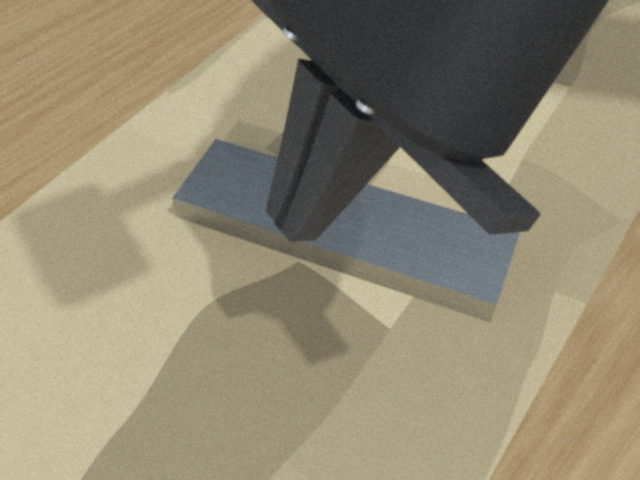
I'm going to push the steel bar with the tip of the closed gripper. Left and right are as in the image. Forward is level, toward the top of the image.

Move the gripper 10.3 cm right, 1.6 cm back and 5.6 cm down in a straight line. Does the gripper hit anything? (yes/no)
no
